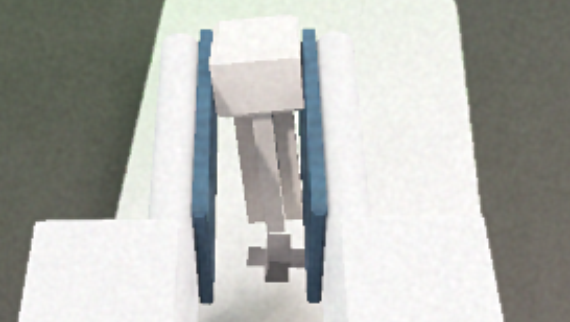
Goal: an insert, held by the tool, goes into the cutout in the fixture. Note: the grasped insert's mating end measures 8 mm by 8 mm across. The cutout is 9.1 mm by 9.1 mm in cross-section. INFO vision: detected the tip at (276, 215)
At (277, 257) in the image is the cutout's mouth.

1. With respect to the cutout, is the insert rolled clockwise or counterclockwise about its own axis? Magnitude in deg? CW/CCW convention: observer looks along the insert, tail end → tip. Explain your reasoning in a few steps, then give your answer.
Across its tip, its midline runs from (248, 218) to (304, 213)
Matched to the cutout, that would run from (248, 216) to (303, 214)
So it's rolled about 4° counterclockwise
Final answer: counterclockwise, 4°
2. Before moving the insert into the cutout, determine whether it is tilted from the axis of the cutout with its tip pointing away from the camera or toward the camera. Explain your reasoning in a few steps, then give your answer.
If it were straight, the insert would be seen about 41° from end-on
It's seen about 54° from end-on
Its tail end leans 54 - 41 = 13° away from the camera, so its tip points toward the camera
Final answer: toward
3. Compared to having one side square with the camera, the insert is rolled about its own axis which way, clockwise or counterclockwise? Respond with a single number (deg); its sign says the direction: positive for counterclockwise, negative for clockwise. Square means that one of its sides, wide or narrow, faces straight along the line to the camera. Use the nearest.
-4
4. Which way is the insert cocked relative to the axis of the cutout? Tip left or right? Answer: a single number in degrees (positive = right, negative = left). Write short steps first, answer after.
Tip at (276, 215)
20 mm back along its center line: (261, 94)
If it were straight, that would be at (272, 112)
The difference has a component of 10.6 px left
At about 7.67 px/mm, that's 10.6 / 7.67 = 1.4 mm
Its tail end leans asin(1.4 / 20) = 4° that way, so its tip points right
Final answer: +4
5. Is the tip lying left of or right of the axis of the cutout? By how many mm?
0.0 mm
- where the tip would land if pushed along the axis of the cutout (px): (277, 259)
